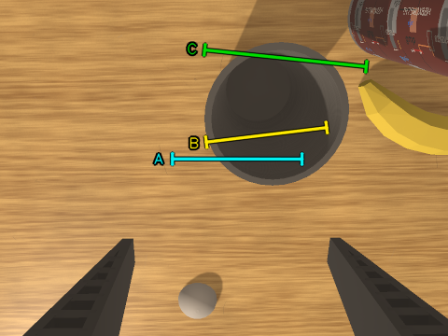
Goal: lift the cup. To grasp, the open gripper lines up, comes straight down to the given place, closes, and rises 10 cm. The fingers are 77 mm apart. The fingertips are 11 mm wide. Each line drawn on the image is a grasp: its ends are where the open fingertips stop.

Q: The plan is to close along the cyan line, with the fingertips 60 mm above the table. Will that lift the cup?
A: No
